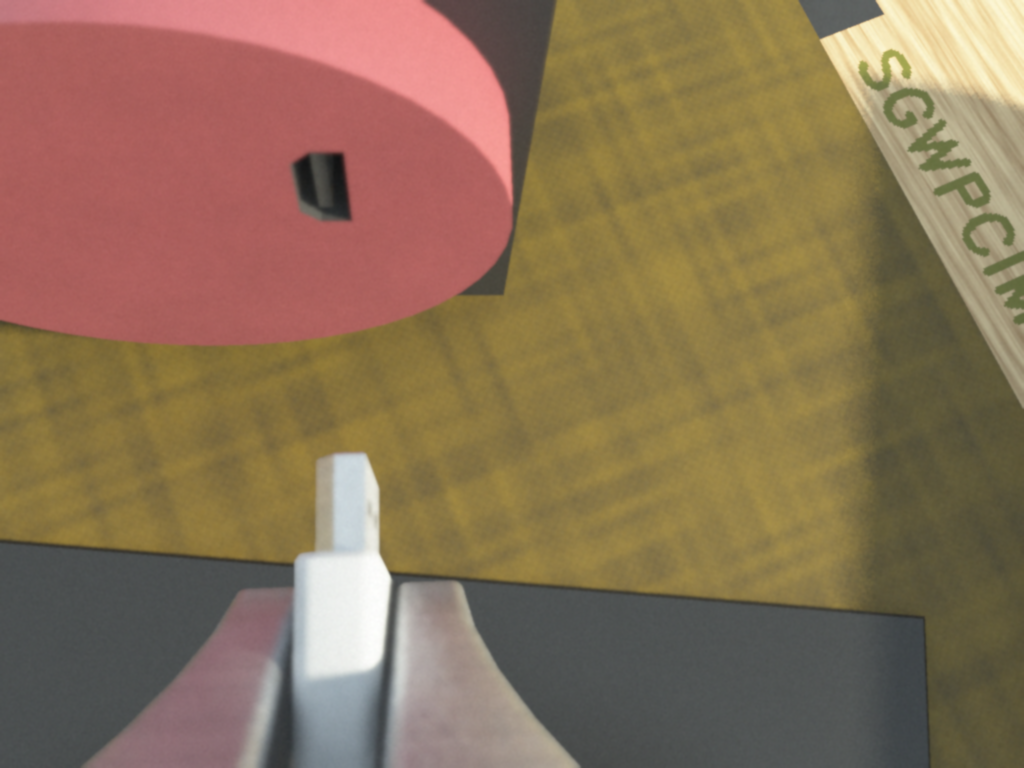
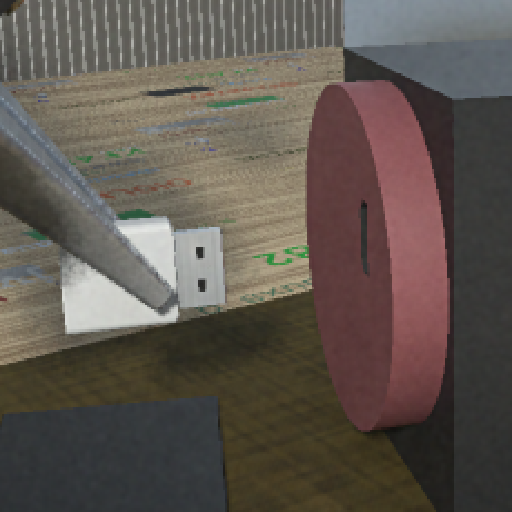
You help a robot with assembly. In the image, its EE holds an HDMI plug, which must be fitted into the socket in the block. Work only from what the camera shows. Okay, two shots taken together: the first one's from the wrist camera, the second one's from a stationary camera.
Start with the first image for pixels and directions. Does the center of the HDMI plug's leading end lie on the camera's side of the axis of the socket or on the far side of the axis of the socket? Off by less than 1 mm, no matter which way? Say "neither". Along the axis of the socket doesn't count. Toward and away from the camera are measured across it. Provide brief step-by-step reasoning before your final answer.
The first image: tip at (347, 470), socket at (321, 188)
The second image: tip at (222, 263), socket at (363, 236)
Let g be the gap along the axis, d the offset away from the first image's camera, and s the offset to the right in the first image
s ≈ 2.7 mm
In the first image it looks 25.6 mm out along the axis: 0.89 g + 0.45 d - 0.01 s = 25.6
In the second image it looks 2.5 mm across the axis (down is positive): 0.93 d + 0.35 s = 2.5
Solving: g = 27.9 mm, d = 1.7 mm
Final answer: far side
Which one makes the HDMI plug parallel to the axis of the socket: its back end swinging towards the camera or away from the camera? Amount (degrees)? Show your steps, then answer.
If it were straight, the HDMI plug would be seen about 76° from end-on
It's seen about 77° from end-on
Its back end leans 77 - 76 = 1° away from the camera, so its tip points towards the camera
Final answer: towards, 1 degree
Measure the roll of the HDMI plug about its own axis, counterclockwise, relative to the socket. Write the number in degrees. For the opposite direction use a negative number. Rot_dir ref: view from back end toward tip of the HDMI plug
3
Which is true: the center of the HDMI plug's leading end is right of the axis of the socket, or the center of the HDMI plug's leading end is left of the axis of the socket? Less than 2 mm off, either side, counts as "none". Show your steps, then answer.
Tip at (347, 470), socket at (321, 188)
Gap along the axis ≈ 27.9 mm
Pushed straight in, it lands at (349, 197)
Its miss has a component of 27.6 px right
Scale that way ≈ 10.23 px/mm
Offset = 27.6 / 10.23 = 2.7 mm
Final answer: right
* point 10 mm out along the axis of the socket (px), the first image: (320, 283)
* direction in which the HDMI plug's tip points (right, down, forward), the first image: [-0.04, -0.95, 0.30]
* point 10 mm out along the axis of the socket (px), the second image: (313, 241)
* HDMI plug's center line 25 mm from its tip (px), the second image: (84, 278)
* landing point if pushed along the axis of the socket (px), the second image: (367, 249)
